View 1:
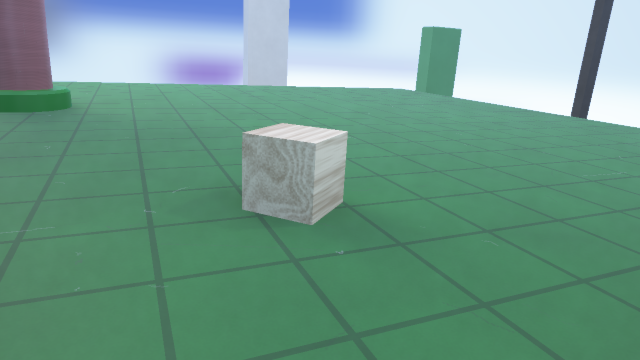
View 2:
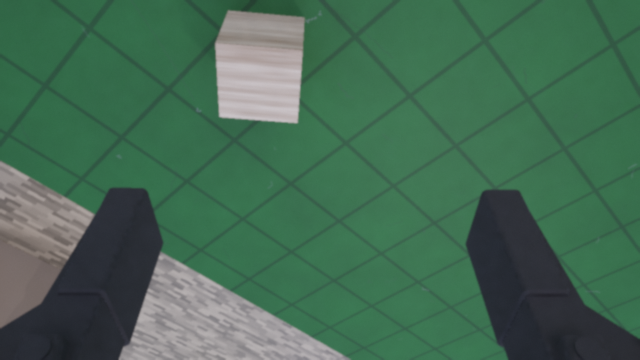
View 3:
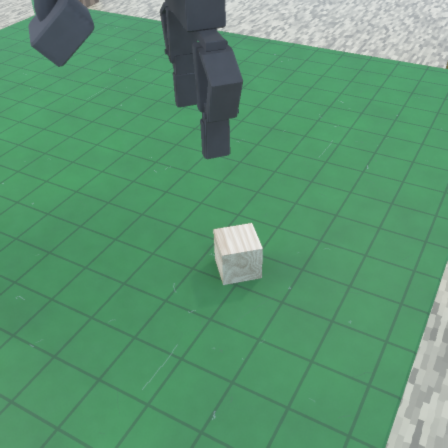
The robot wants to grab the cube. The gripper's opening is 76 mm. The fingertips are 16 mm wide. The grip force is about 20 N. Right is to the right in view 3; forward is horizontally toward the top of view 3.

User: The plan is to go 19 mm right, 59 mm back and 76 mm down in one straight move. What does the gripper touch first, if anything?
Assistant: Nothing
